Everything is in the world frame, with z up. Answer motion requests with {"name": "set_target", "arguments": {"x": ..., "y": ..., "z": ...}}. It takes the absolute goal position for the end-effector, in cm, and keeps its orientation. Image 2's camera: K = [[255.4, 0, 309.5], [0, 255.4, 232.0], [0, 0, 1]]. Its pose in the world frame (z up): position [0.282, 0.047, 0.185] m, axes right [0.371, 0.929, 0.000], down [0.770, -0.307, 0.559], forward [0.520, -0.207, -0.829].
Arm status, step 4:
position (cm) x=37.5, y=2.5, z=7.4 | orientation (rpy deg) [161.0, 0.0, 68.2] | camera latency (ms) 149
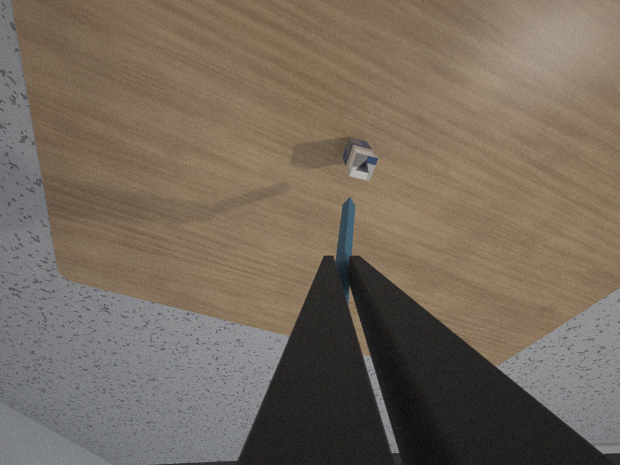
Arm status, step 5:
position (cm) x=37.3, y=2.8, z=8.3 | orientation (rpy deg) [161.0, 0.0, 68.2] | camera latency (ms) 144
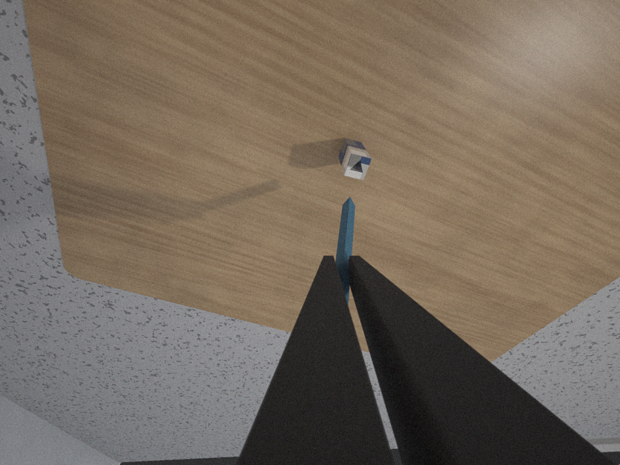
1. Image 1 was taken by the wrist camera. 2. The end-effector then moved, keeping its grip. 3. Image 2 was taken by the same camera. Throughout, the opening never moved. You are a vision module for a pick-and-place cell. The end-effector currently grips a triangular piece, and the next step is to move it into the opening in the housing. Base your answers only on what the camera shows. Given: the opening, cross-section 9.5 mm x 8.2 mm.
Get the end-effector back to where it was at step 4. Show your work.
Now at x=37.3, y=2.8, z=8.3
Move by x=0.2, y=-0.3, z=-0.9
x: 37.3 + 0.2 = 37.5
y: 2.8 - 0.3 = 2.5
z: 8.3 - 0.9 = 7.4
Final answer: {"name": "set_target", "arguments": {"x": 37.5, "y": 2.5, "z": 7.4}}

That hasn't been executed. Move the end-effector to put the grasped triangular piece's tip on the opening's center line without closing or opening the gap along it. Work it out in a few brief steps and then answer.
Now at x=37.3, y=2.8, z=8.3
Move by x=-1.7, y=1.3, z=0.0
x: 37.3 - 1.7 = 35.6
y: 2.8 + 1.3 = 4.1
z: 8.3 + 0.0 = 8.3
Final answer: {"name": "set_target", "arguments": {"x": 35.6, "y": 4.1, "z": 8.3}}
